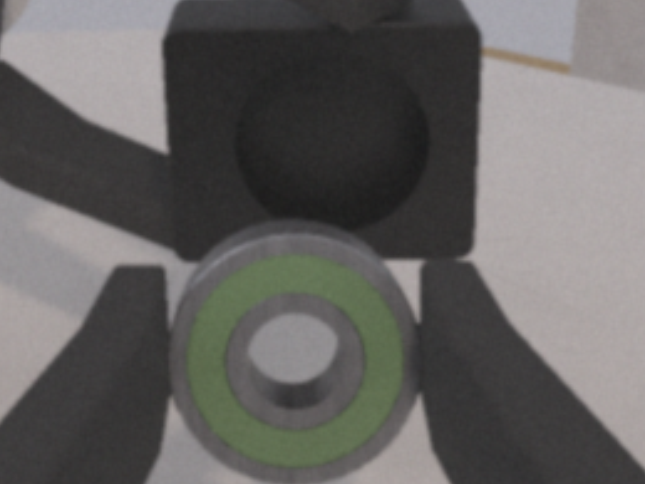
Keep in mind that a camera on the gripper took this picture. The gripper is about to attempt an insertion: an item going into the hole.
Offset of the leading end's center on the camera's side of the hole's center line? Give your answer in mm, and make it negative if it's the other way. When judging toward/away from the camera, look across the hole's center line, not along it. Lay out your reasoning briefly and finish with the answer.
Leading end at [292, 338], hole at [331, 144]
Gap along the axis ≈ 45.6 mm
Pushed straight in, it lands at [290, 206]
Its miss has a component of 59.2 px away from the camera
Scale that way ≈ 5.11 px/mm
Offset = 59.2 / 5.11 = 11.6 mm
So: -11.6
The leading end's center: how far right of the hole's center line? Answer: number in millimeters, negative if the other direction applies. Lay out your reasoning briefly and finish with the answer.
Leading end at [292, 338], hole at [331, 144]
Gap along the axis ≈ 45.6 mm
Pushed straight in, it lands at [290, 206]
Its miss has a component of 45.5 px left
Scale that way ≈ 5.54 px/mm
Offset = 45.5 / 5.54 = 8.2 mm
So: -8.2
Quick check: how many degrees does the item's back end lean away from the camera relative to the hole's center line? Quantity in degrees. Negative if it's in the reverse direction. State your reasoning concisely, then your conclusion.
If it were straight, the item would be seen about 31° from end-on
It's seen about 16° from end-on
Its back end leans 31 - 16 = 15° toward the camera, so its leading end points away from the camera
So: -15
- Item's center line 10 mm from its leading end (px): [294, 358]
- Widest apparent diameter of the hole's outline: 195 px
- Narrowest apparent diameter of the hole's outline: 180 px
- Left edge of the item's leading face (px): [172, 345]
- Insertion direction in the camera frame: [0.03, -0.32, 0.95]
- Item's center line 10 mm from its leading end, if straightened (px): [292, 376]
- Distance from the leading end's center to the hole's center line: 14.2 mm
